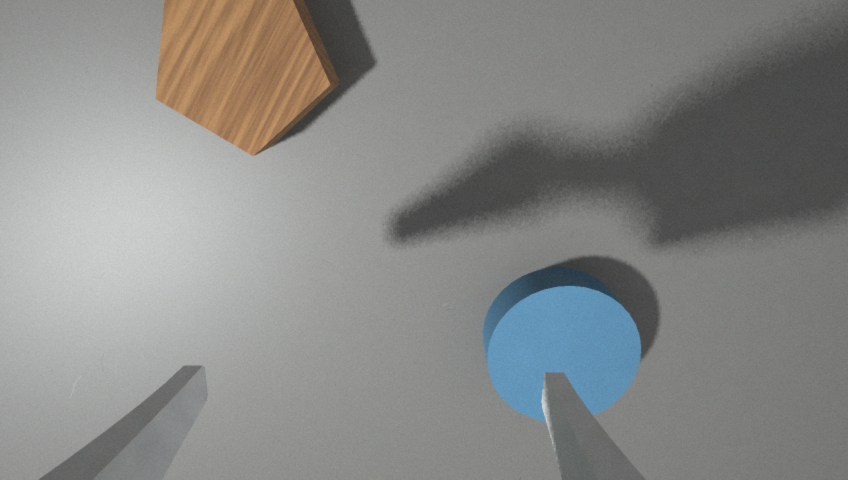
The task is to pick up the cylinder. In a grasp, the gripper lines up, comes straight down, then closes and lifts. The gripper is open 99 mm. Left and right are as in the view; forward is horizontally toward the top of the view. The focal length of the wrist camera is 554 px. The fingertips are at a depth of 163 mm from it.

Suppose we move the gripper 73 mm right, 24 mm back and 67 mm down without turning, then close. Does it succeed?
Yes.
